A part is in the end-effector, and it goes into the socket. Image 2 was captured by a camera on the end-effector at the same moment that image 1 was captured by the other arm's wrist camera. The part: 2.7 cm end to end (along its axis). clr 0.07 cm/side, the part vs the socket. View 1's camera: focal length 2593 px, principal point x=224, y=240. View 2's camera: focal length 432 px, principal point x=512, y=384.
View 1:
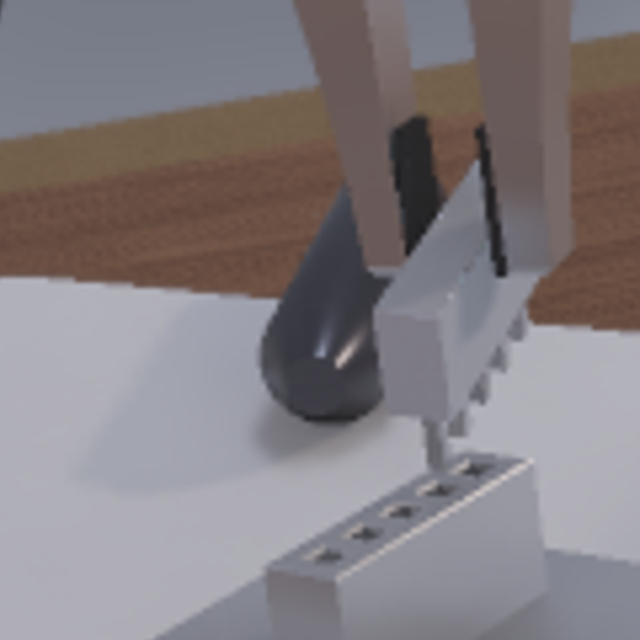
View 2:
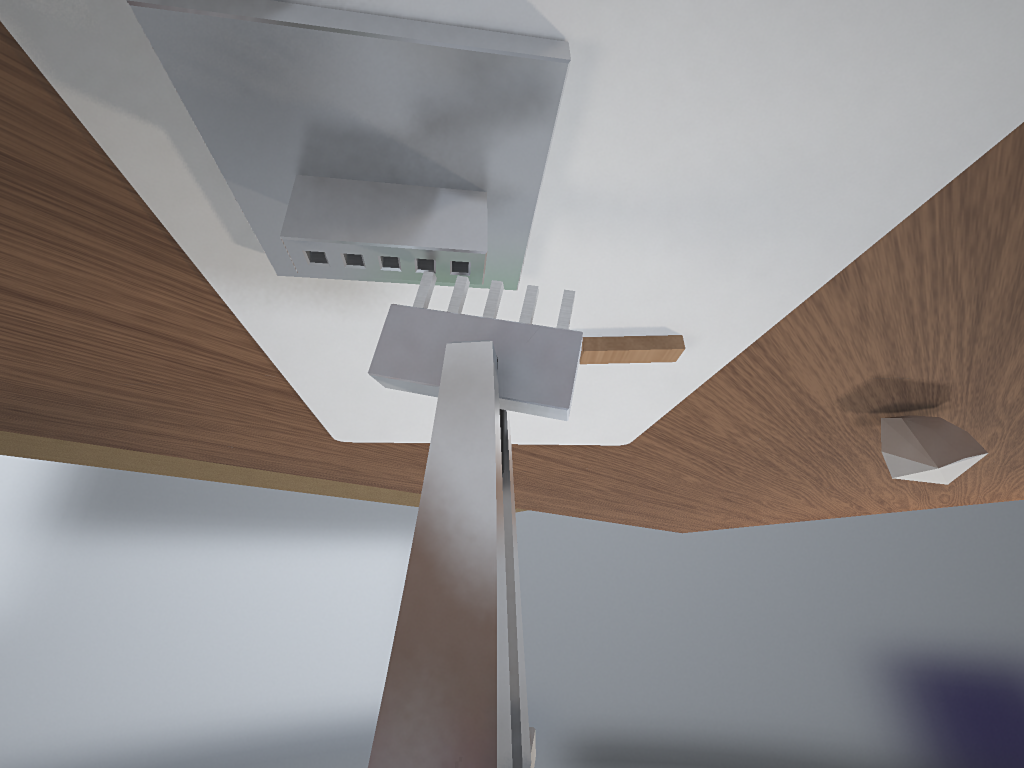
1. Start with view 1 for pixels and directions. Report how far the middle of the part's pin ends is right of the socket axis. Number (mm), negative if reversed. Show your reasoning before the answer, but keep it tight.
Leading end at x=480, y=398, socket at x=403, y=509
Gap along the axis ≈ 6.6 mm
Pushed straight in, it lands at x=485, y=444
Its miss has a component of 90.1 px right
Scale that way ≈ 7.51 px/mm
Offset = 90.1 / 7.51 = 12.0 mm
=> 12.0
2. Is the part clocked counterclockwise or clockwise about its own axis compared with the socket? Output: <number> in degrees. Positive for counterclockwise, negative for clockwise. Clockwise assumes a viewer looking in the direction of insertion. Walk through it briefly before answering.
Across its leading end, its midline runs from x=472, y=397 to x=488, y=399
Matched to the socket, that would run from x=473, y=396 to x=487, y=401
So it's rolled about 13° counterclockwise
=> 13
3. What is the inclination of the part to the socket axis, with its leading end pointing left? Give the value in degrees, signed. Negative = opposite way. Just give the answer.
0
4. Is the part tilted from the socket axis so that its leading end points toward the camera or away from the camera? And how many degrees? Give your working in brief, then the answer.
If it were straight, the part would be seen about 72° from end-on
It's seen about 56° from end-on
Its back end leans 72 - 56 = 16° toward the camera, so its leading end points away from the camera
=> Away, 16°
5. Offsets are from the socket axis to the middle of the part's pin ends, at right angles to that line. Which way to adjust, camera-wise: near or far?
Near.
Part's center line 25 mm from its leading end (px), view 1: x=461, y=242
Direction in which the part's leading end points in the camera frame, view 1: [0.15, 0.85, 0.50]
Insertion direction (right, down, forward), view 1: [0.13, 0.96, 0.25]
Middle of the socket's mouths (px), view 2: x=389, y=263
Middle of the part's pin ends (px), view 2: x=498, y=283
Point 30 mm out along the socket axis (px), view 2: x=375, y=382
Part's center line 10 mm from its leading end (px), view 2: x=487, y=323
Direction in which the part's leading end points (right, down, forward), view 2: [0.21, -0.93, 0.29]
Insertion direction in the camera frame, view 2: [-0.03, -0.91, 0.42]
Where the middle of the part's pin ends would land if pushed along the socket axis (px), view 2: x=497, y=260
